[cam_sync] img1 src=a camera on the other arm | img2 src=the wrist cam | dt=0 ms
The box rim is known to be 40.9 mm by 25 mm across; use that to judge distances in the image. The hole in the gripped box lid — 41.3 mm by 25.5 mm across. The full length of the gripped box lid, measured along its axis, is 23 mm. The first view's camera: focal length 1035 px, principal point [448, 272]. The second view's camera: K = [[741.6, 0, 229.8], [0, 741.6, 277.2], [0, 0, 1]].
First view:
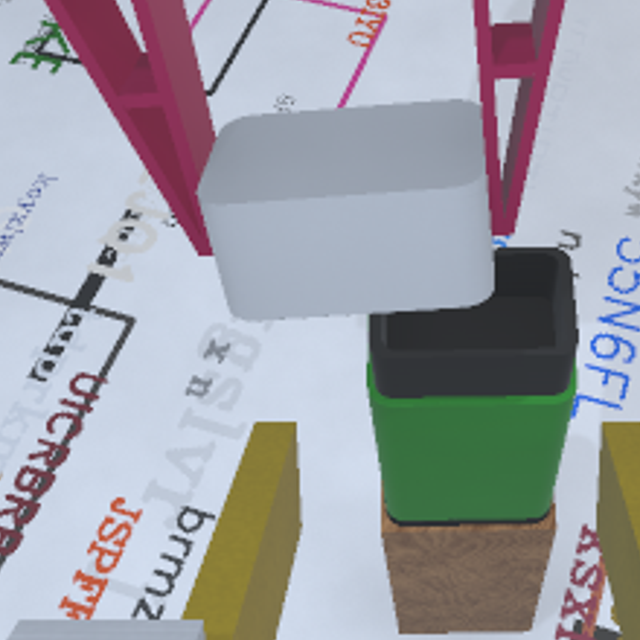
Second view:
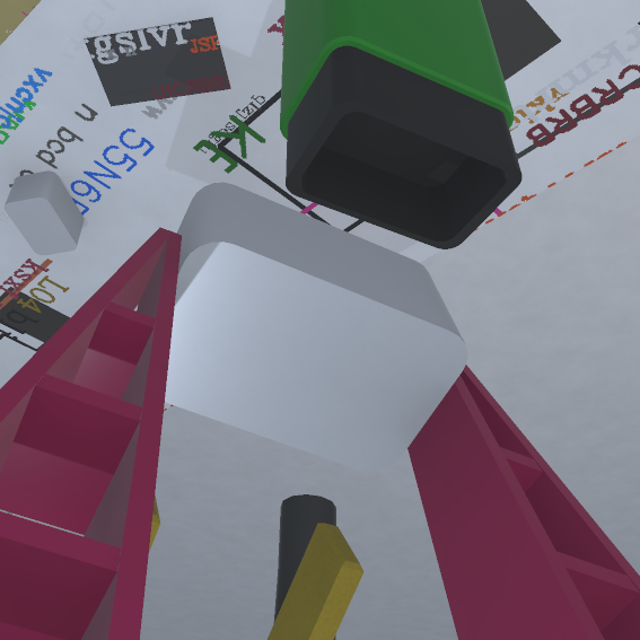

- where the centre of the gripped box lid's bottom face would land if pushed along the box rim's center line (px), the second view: [292, 181]
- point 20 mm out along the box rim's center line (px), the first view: [474, 244]
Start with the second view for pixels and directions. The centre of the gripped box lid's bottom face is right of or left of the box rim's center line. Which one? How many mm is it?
left, 21.1 mm
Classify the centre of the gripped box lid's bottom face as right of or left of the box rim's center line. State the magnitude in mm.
left, 21.1 mm
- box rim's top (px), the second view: [401, 181]
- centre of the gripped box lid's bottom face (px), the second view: [289, 291]
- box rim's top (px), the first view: [472, 300]
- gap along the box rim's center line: 28.3 mm
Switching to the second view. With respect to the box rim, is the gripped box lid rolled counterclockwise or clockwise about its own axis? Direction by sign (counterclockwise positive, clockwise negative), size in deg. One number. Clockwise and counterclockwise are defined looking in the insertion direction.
0
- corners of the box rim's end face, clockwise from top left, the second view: [340, 94], [530, 173], [451, 253], [279, 189]
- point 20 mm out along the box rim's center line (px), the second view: [410, 257]
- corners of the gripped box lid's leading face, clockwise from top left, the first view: [251, 226], [491, 209], [496, 306], [223, 324]
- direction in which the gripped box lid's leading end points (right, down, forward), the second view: [0.00, -0.47, 0.88]
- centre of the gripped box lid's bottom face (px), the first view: [364, 263]
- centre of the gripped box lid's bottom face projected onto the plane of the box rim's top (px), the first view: [375, 343]
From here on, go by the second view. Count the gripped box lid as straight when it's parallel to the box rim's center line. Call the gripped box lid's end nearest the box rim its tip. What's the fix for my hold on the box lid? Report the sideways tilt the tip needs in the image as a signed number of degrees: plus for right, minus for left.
7°
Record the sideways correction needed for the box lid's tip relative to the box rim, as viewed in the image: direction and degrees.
Right, 7°
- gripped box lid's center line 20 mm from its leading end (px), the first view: [347, 162]
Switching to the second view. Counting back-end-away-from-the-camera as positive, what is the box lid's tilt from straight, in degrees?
-20 degrees
